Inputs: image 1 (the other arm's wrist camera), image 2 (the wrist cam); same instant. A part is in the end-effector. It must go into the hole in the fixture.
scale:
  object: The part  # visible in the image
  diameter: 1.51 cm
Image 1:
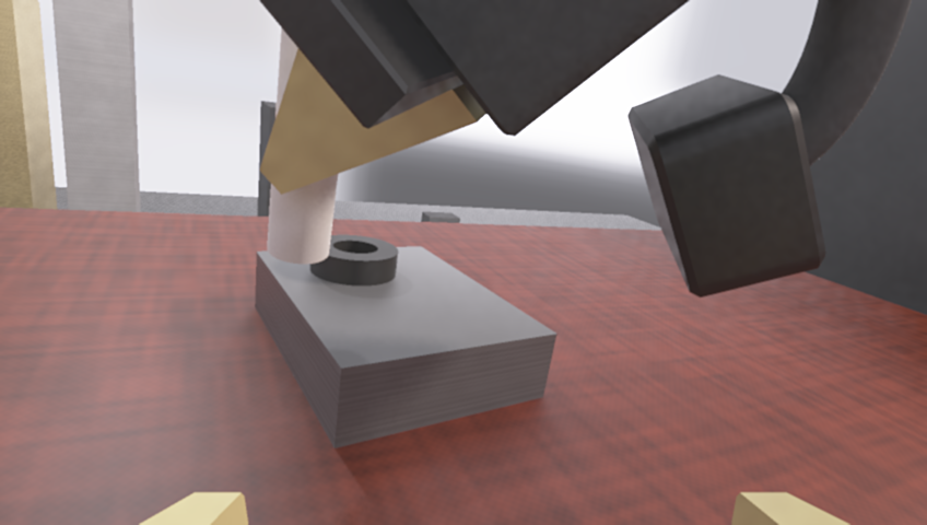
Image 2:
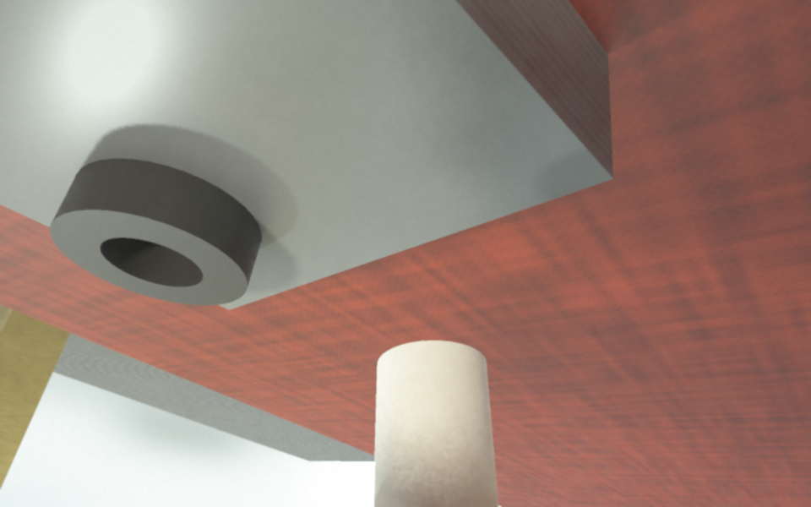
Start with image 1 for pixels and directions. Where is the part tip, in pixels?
(298, 249)

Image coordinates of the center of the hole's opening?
(355, 246)

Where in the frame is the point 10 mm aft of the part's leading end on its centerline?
(301, 214)

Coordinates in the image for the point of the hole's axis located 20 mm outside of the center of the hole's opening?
(360, 189)

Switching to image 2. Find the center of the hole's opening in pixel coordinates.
(152, 263)

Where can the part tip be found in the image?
(431, 365)

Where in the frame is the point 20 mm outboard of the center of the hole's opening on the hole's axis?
(102, 390)

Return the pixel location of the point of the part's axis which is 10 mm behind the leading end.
(433, 436)

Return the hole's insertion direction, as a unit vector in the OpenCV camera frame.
[0.14, -0.86, 0.49]

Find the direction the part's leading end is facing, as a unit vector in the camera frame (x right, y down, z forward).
[0.00, -0.81, 0.58]

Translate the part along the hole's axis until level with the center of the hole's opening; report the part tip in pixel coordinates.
(439, 297)

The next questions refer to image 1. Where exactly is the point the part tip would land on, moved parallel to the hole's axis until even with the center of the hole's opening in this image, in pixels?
(296, 288)

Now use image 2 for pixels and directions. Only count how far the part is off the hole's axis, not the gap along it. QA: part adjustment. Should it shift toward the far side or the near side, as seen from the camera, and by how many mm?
Far side, 12.6 mm

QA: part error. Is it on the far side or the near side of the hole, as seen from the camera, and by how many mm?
Near side, 12.6 mm

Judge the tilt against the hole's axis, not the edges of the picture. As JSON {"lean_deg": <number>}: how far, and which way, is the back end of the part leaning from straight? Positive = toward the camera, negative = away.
{"lean_deg": 8}

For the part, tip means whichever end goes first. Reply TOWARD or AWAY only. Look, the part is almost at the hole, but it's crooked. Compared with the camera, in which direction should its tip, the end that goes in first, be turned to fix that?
TOWARD

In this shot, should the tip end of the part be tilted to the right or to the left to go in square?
It should be tilted to the right.

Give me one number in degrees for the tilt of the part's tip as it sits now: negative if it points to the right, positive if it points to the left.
+6°

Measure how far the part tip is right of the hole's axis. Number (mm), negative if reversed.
42.6

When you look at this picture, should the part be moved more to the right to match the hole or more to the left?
left

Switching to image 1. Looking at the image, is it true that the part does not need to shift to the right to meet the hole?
No

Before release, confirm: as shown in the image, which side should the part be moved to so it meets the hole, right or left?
Right
